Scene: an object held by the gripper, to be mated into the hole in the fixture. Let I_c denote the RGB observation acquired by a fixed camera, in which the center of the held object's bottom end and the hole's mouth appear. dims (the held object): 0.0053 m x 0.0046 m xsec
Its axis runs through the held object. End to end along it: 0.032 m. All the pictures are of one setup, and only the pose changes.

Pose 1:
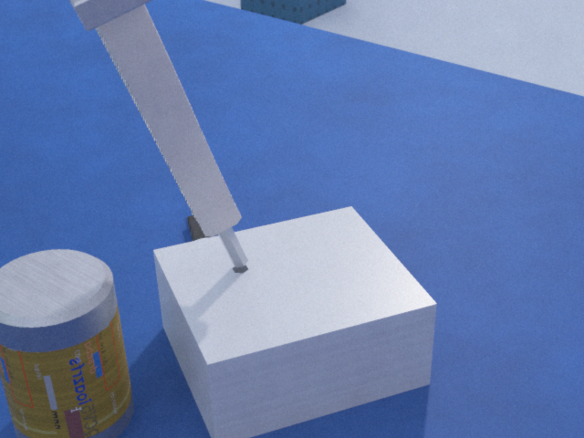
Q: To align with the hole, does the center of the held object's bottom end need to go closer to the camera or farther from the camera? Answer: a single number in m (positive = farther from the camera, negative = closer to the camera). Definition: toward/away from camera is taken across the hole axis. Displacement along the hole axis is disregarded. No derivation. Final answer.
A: -0.0015
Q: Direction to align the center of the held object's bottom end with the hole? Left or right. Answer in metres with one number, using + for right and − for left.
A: -0.0003
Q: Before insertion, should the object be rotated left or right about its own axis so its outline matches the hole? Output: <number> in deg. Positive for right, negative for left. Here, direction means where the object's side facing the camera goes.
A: -7
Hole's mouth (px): x=240, y=268
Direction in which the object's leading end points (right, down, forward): [0.30, 0.71, 0.63]

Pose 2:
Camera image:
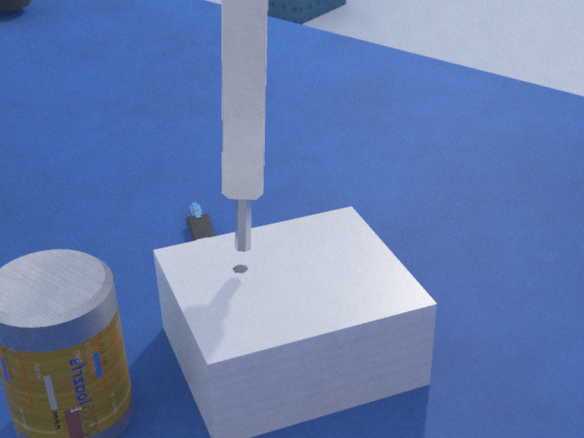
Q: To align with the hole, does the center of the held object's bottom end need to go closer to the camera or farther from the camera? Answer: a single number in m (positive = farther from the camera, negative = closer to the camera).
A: -0.0008
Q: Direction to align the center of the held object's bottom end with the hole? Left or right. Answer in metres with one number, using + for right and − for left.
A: -0.0011
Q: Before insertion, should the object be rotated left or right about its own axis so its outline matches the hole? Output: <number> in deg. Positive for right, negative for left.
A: -2
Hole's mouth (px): x=240, y=268
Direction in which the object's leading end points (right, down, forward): [-0.04, 0.95, 0.32]

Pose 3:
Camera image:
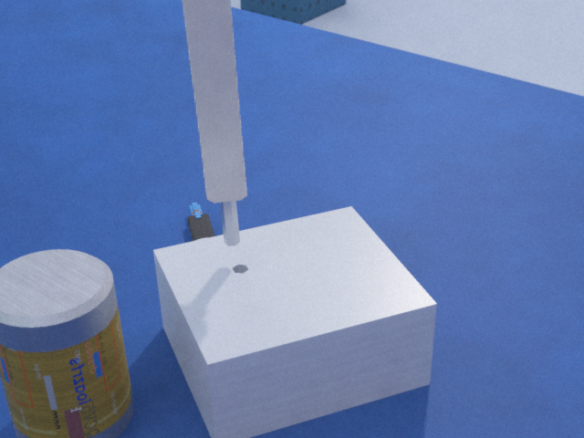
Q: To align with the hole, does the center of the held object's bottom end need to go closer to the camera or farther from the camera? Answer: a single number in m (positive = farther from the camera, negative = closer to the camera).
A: -0.0065
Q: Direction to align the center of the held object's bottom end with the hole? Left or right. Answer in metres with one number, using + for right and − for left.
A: 0.0021
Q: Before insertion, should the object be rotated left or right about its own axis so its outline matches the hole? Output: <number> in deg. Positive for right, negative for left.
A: -8
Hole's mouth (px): x=240, y=268
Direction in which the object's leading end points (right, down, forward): [0.04, 0.85, 0.53]

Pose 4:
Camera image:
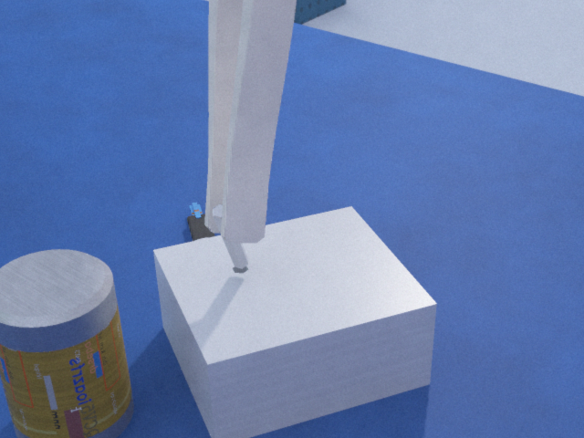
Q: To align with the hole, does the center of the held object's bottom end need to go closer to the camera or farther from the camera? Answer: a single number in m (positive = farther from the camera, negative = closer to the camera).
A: 0.0010
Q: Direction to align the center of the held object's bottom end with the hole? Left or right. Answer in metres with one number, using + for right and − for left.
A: -0.0004
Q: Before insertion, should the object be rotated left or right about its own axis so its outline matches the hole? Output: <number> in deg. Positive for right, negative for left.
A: 16
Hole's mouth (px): x=240, y=268
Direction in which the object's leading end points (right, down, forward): [0.12, 0.47, 0.87]

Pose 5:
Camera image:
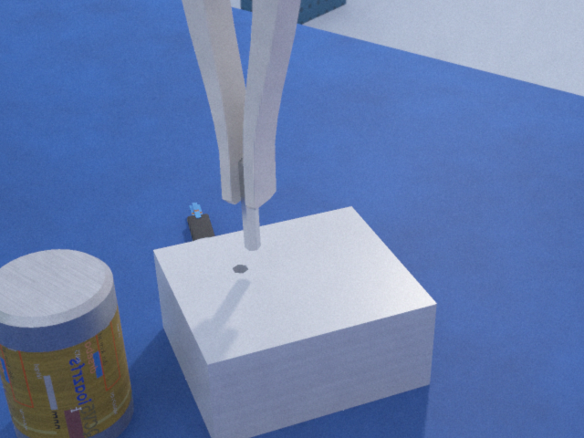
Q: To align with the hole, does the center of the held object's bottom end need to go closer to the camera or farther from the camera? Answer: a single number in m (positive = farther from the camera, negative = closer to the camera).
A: -0.0012
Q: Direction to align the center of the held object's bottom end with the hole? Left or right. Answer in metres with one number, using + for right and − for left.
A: -0.0044
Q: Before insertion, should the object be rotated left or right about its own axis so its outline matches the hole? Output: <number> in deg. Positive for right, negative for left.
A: -16
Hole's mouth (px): x=240, y=268
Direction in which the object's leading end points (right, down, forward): [0.02, 0.80, 0.59]

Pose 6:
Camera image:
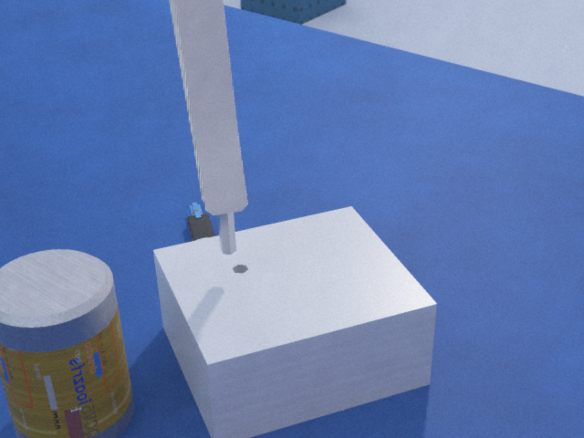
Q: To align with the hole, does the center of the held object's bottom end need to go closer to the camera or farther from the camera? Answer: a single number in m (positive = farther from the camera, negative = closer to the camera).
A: 0.0009
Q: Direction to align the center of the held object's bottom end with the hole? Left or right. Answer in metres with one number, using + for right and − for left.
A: 0.0034
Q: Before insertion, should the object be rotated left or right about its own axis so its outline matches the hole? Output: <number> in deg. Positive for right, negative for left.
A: 1
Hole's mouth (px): x=240, y=268
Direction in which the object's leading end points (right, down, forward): [0.00, 0.77, 0.64]

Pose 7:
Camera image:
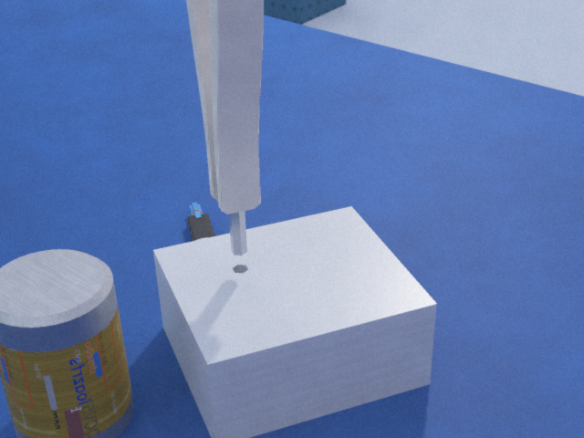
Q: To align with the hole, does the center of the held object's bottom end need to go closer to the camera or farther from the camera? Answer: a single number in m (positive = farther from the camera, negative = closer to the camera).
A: 0.0000
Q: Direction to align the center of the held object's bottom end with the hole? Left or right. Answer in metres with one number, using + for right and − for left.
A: 0.0000
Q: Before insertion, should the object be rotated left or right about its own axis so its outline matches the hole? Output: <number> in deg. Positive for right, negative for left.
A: 0
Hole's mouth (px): x=240, y=268
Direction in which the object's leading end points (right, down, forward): [0.01, 0.83, 0.56]

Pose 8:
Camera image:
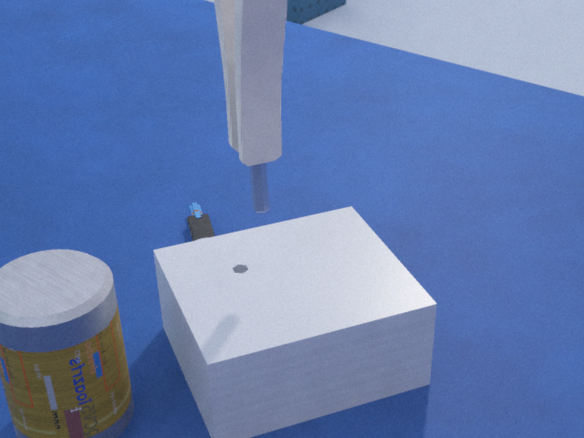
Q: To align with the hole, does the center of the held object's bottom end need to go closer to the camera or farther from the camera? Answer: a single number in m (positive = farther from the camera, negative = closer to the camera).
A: -0.0007
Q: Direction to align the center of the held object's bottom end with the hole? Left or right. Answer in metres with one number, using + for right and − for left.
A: -0.0077
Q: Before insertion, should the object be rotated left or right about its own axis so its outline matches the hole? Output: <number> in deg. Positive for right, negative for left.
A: -4
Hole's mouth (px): x=240, y=268
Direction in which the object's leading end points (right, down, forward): [0.05, 0.89, 0.46]
